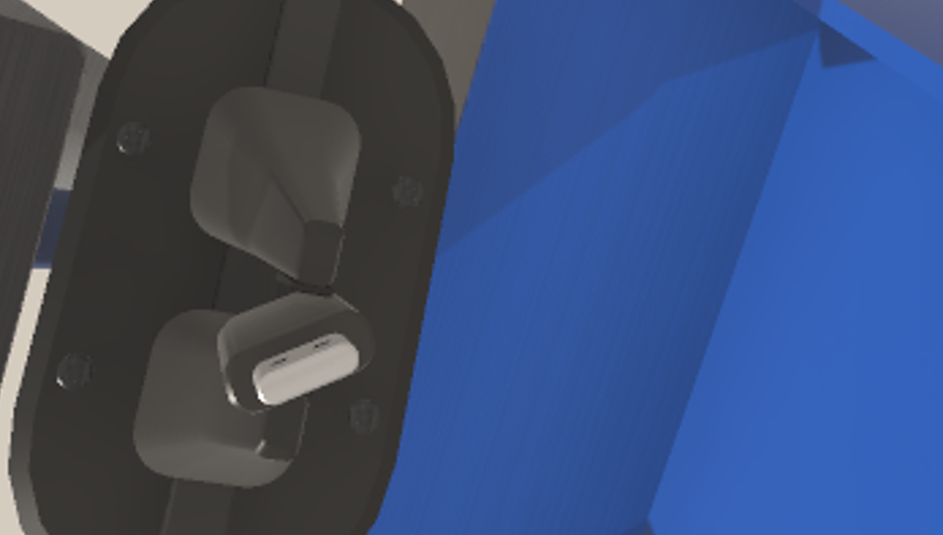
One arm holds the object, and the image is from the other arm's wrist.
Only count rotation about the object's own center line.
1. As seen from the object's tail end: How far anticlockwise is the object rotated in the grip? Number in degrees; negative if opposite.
-31
